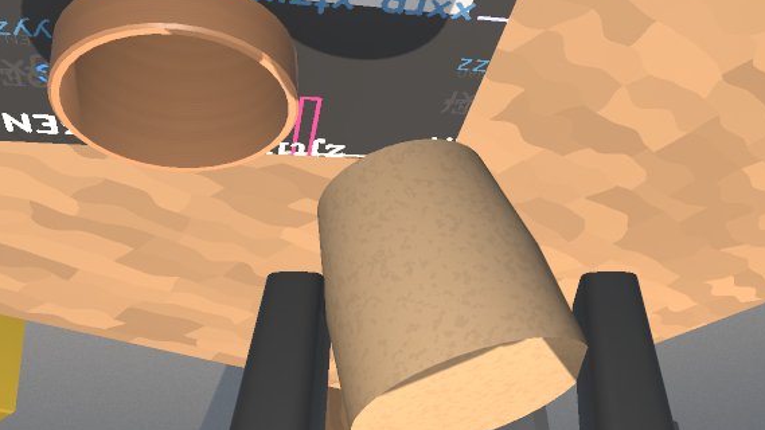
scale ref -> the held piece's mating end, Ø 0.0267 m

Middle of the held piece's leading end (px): [402, 194]
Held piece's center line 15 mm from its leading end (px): [437, 296]
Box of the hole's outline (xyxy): [59, 33, 288, 167]
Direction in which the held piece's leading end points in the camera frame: [-0.31, -0.84, 0.45]
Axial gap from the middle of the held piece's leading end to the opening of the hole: 11.7 mm
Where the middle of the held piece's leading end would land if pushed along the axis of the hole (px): [395, 119]
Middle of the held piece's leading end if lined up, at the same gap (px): [174, 188]
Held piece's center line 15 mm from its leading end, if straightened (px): [412, 302]

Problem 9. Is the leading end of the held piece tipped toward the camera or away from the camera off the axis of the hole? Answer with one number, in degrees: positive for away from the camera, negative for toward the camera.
3

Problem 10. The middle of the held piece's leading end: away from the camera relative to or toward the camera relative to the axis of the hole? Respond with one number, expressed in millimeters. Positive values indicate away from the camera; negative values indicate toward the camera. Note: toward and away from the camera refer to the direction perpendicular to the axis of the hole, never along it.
2.5

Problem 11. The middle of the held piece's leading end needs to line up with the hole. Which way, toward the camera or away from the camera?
Toward

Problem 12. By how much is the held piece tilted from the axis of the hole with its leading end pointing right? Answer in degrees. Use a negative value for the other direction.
-11

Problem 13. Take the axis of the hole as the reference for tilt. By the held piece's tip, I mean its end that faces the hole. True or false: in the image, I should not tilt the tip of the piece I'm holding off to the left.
True
